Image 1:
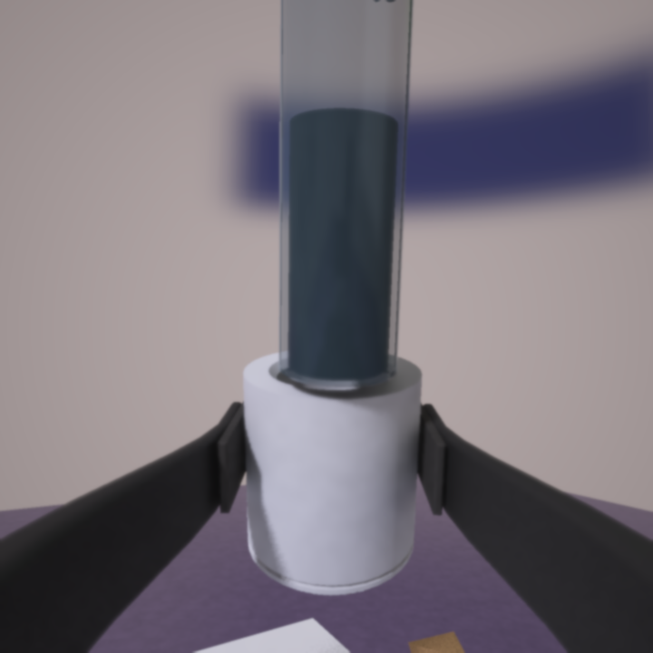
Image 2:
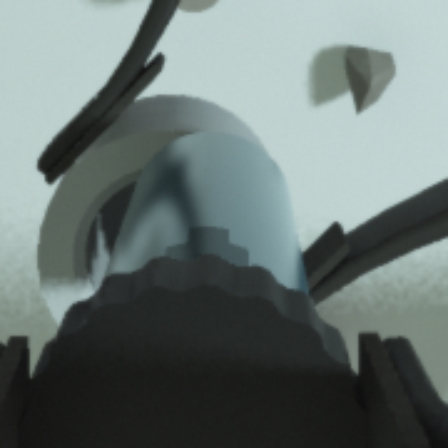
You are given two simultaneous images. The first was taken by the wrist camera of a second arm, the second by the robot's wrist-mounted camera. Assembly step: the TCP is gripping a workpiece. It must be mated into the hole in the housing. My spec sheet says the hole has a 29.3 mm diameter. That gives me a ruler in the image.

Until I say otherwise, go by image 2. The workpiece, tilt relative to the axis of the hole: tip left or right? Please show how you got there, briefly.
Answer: Tip at (212,208)
50 mm back along its center line: (205,297)
If it were straight, that would be at (218,290)
The difference has a component of 13.8 px left
At about 7.51 px/mm, that's 13.8 / 7.51 = 1.8 mm
Its rear end leans asin(1.8 / 50) = 2° that way, so its tip points right
Final answer: right
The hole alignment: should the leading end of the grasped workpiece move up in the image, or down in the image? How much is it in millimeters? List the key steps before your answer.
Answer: Tip at (212,208), hole at (167,259)
Gap along the axis ≈ 2.9 mm
Pushed straight in, it lands at (211,205)
Its miss has a component of 53.8 px up in the image
Scale that way ≈ 5.57 px/mm
Offset = 53.8 / 5.57 = 9.7 mm
Final answer: 9.7 mm down
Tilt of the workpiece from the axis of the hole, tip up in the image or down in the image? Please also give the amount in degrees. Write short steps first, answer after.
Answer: Tip at (212,208)
50 mm back along its center line: (205,297)
If it were straight, that would be at (218,290)
The difference has a component of 7.4 px down in the image
At about 7.24 px/mm, that's 7.4 / 7.24 = 1.0 mm
Its rear end leans asin(1.0 / 50) = 1° that way, so its tip points up in the image
Final answer: 1 degree up
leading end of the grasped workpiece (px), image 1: (337,372)
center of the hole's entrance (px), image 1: (332,368)
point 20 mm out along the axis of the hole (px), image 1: (333,292)
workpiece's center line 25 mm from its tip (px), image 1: (340,264)
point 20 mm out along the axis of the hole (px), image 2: (165,291)
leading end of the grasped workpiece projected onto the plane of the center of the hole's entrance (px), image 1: (337,383)
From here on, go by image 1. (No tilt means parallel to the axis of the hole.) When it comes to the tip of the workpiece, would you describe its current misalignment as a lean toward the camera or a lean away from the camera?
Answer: Toward
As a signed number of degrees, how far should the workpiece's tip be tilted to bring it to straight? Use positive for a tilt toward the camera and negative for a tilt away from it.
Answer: -2°
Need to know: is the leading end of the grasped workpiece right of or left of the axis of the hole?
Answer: right
